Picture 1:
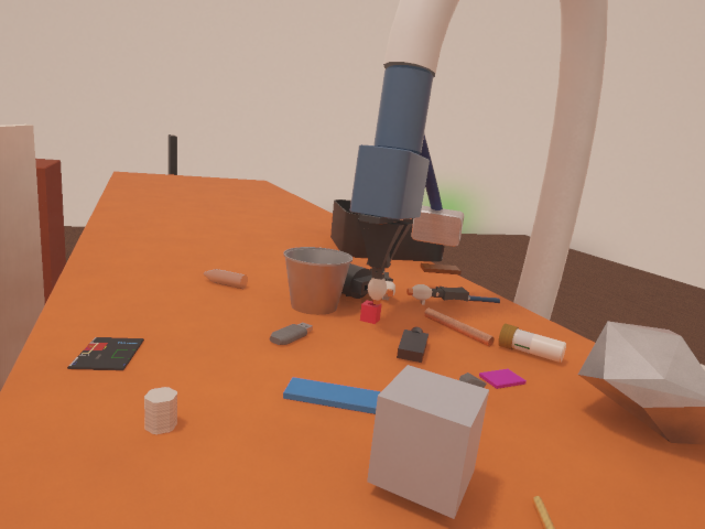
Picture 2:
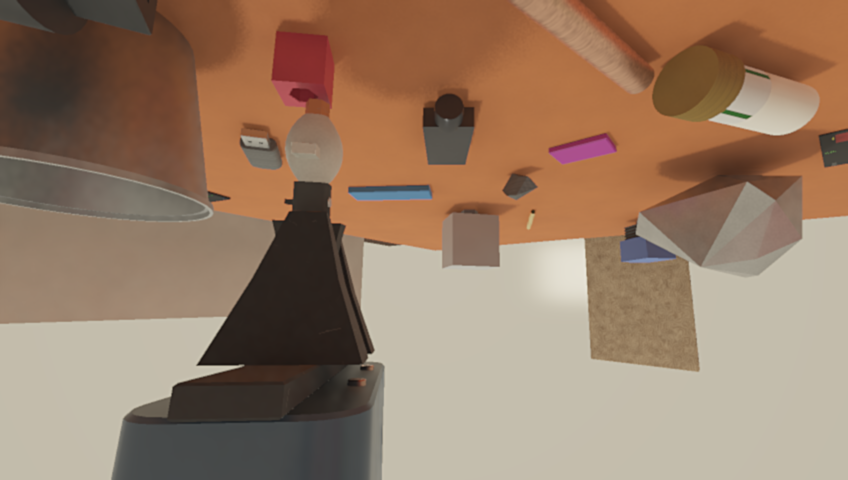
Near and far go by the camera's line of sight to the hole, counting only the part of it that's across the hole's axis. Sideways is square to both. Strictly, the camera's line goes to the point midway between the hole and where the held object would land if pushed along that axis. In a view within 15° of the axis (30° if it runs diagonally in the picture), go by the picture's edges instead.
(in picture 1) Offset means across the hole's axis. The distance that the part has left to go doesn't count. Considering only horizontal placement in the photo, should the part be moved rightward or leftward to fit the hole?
It should be moved leftward.
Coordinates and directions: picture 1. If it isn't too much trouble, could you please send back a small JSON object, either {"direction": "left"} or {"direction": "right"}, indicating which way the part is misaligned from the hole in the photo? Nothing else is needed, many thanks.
{"direction": "right"}
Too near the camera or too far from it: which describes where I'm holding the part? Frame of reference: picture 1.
Too near the camera.
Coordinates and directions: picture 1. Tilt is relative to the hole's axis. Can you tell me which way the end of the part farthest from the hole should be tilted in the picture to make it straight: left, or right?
Right
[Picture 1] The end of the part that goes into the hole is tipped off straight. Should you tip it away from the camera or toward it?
toward
